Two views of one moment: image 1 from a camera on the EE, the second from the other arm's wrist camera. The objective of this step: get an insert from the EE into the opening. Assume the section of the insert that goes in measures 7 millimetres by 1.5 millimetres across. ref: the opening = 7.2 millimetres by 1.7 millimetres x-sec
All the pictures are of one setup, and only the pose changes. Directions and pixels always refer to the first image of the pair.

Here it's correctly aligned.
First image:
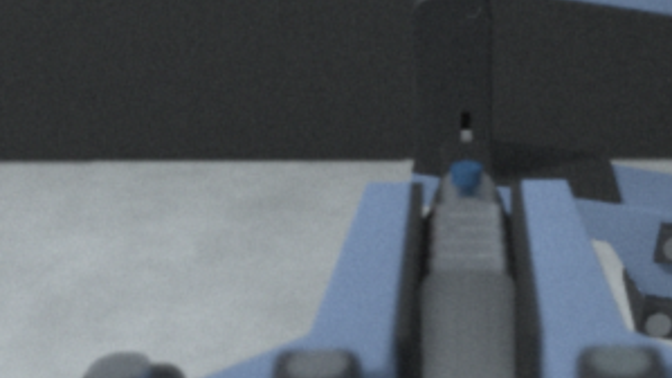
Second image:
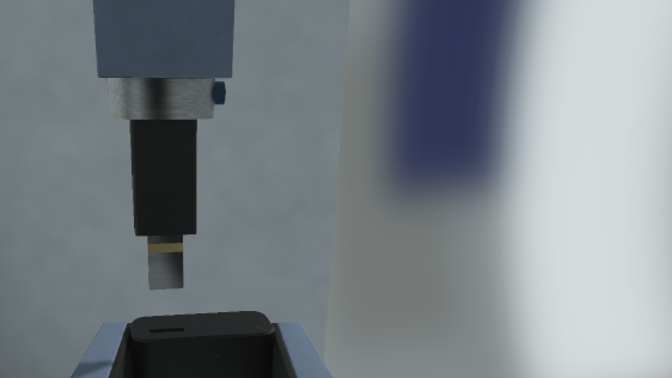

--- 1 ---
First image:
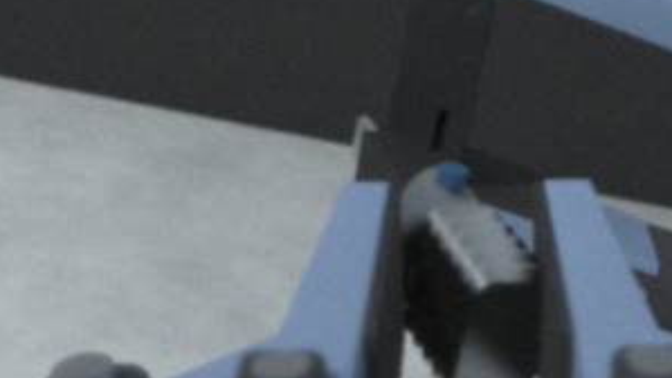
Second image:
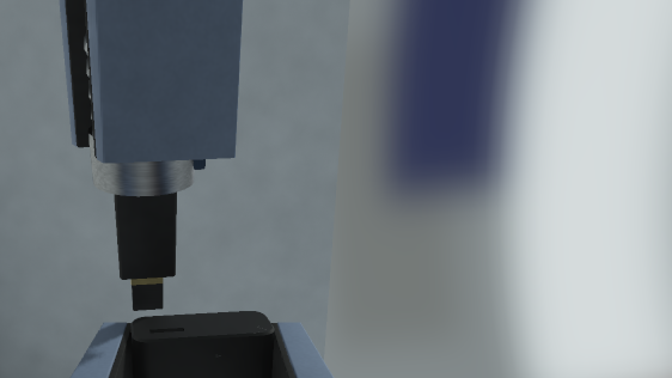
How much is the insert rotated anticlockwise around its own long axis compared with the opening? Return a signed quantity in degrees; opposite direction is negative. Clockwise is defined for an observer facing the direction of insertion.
0
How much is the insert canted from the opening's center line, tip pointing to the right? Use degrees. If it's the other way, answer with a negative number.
-21
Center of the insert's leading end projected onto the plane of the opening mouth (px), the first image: (359, 135)

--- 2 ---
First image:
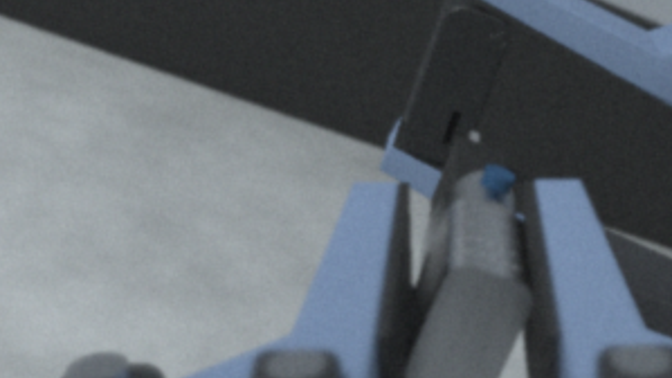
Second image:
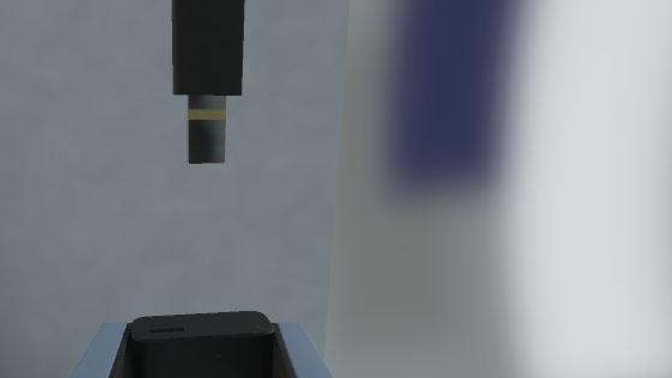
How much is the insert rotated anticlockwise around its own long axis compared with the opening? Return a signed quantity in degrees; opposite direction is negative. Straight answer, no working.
-1
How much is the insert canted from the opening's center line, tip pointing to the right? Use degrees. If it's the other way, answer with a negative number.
0
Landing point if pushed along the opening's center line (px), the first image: (465, 90)
